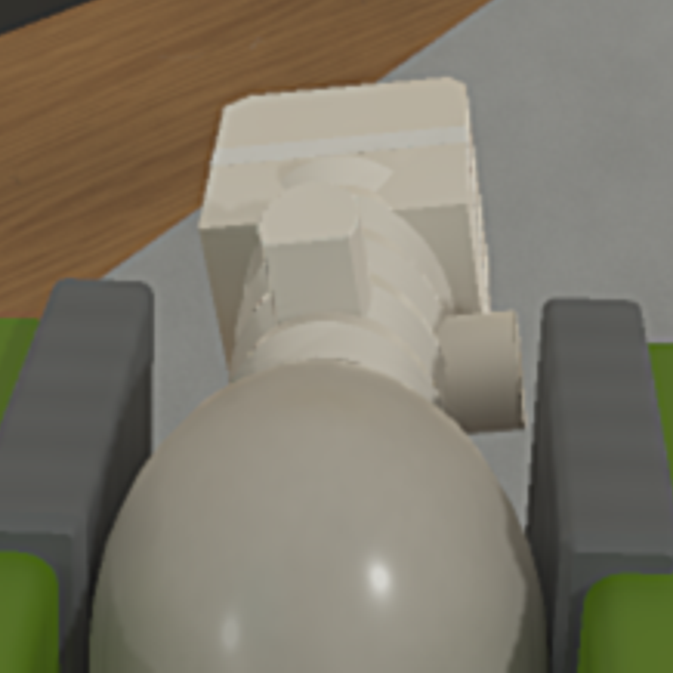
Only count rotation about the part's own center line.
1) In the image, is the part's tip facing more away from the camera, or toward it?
Away
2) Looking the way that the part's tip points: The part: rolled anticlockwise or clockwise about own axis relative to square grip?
Anticlockwise
